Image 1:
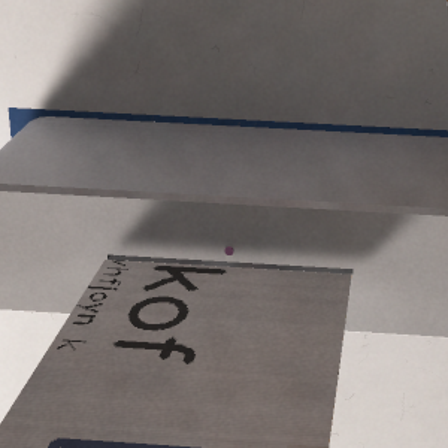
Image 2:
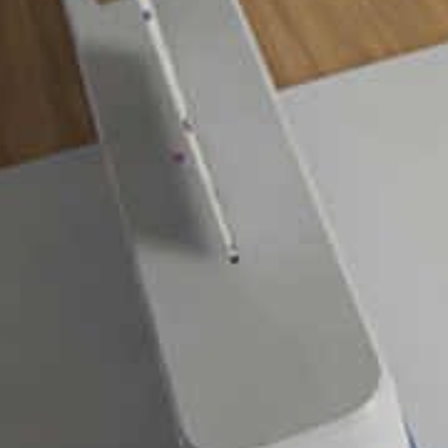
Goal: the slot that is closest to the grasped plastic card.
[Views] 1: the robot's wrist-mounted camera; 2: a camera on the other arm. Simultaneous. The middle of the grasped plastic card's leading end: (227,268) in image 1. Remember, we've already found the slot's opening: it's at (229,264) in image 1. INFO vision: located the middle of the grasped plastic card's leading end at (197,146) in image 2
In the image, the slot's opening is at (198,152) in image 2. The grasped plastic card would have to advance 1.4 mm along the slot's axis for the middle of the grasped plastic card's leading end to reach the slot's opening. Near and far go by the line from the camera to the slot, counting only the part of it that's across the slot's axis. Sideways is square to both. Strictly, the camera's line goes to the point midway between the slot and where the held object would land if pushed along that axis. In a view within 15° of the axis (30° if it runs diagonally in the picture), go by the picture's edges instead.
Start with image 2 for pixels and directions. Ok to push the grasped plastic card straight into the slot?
Yes. It's lined up and straight, so guide it straight in.
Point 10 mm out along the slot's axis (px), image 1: (219,292)
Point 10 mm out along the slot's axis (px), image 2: (184,111)
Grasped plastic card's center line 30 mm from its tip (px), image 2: (150,16)
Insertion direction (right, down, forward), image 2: [0.20, 0.75, 0.63]
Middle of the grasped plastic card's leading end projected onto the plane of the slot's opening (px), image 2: (199,152)
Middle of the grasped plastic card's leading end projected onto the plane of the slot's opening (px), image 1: (229,264)
